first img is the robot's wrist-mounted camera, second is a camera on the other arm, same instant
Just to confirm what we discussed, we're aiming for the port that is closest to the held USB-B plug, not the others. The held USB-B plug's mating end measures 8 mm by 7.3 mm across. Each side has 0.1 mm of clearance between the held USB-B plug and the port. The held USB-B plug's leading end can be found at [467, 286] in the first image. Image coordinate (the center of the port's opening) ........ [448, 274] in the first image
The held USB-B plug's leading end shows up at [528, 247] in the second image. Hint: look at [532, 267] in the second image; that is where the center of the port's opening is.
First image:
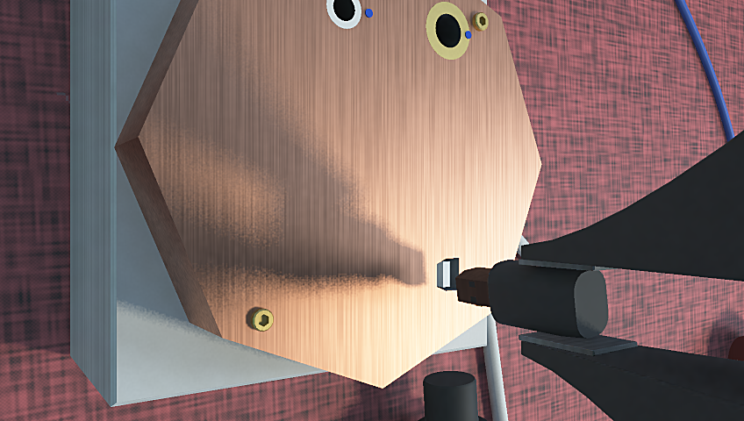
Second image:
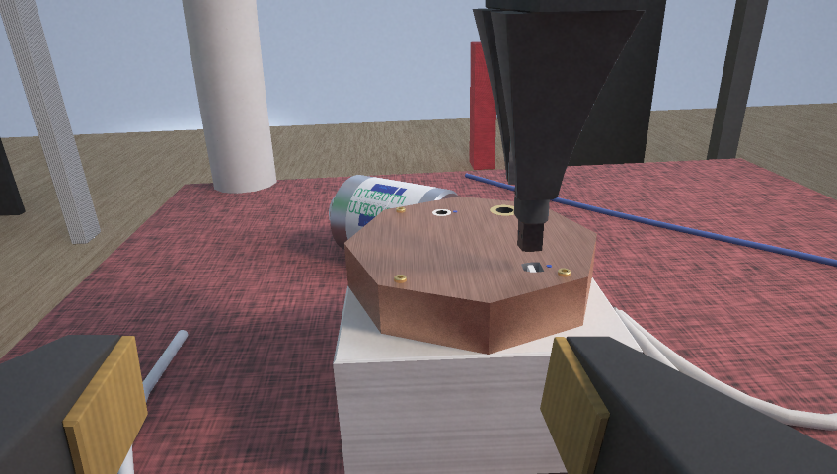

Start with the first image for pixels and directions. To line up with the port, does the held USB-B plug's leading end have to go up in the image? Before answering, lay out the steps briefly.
Tip at [467, 286], port at [448, 274]
Gap along the axis ≈ 9.3 mm
Pushed straight in, it lands at [441, 282]
Its miss has a component of 8.8 px down in the image
Scale that way ≈ 3.99 px/mm
Offset = 8.8 / 3.99 = 2.2 mm
So: Yes
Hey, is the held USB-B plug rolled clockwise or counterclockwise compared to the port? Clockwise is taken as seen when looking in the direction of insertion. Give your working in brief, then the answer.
Across its tip, its midline runs from [465, 269] to [469, 302]
Matched to the port, that would run from [467, 269] to [467, 303]
So it's rolled about 8° counterclockwise
So: Counterclockwise
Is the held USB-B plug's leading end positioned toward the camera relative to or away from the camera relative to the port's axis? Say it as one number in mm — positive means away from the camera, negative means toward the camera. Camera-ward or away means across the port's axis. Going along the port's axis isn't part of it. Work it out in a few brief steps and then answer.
The first image: tip at [467, 286], port at [448, 274]
The second image: tip at [528, 247], port at [532, 267]
Let g be the gap along the axis, d the offset away from the first image's camera, and s the offset downward in the first image
s ≈ 2.2 mm
In the first image it looks 4.8 mm out along the axis: 0.66 g + 0.75 d - 0.01 s = 4.8
In the second image it looks -1.6 mm across the axis (right is positive): 1.0 d + 0.09 s = -1.6
Solving: g = 9.3 mm, d = -1.8 mm
So: -1.8
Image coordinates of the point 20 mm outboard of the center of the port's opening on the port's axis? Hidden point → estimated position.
[507, 281]
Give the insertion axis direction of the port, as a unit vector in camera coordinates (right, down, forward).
[-0.55, 0.00, 0.83]
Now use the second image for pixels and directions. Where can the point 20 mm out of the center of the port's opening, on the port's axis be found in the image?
[535, 218]
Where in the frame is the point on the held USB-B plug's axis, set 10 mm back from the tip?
[530, 222]
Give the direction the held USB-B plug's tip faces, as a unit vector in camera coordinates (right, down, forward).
[0.03, 0.92, 0.40]
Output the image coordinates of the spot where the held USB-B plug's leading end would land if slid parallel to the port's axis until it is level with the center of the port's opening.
[527, 269]
